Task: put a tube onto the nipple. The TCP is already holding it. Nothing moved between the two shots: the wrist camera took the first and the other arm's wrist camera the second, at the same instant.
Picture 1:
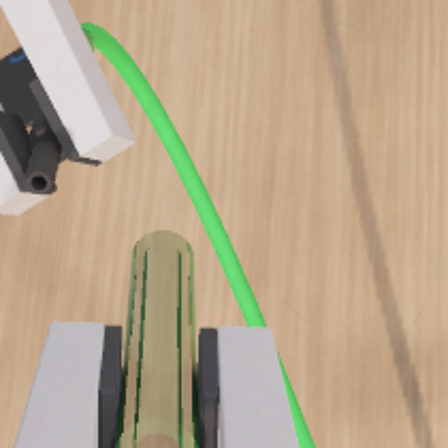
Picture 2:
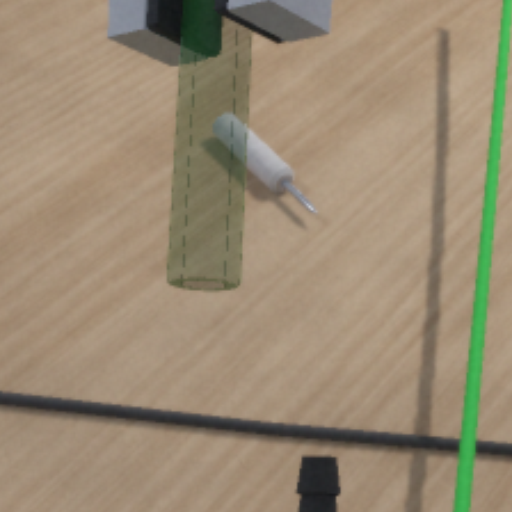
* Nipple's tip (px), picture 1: (38, 183)
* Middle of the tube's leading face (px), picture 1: (162, 258)
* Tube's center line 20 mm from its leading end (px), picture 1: (160, 324)
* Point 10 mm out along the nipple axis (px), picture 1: (32, 207)
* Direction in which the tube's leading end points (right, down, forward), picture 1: [0.01, -0.26, 0.96]
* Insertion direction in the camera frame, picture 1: [0.01, -0.26, 0.96]
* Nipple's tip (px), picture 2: (319, 457)
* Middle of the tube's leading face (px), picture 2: (203, 284)
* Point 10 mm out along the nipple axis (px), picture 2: (322, 366)
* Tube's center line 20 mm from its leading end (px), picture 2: (211, 128)
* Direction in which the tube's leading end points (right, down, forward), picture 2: [-0.03, 0.97, -0.26]
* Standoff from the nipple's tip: 21 mm
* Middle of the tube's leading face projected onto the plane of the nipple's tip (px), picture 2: (194, 461)
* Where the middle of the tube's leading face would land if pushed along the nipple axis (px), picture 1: (164, 201)

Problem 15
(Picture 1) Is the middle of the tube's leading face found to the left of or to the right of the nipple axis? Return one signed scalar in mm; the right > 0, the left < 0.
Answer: 20

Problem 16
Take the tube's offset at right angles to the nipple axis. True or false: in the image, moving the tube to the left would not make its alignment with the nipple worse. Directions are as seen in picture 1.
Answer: True

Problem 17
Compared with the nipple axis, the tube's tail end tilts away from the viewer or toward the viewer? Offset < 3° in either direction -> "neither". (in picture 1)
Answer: neither

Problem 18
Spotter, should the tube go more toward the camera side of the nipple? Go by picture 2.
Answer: Yes

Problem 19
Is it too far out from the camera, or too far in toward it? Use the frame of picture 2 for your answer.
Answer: Too far out from the camera, 14 mm.
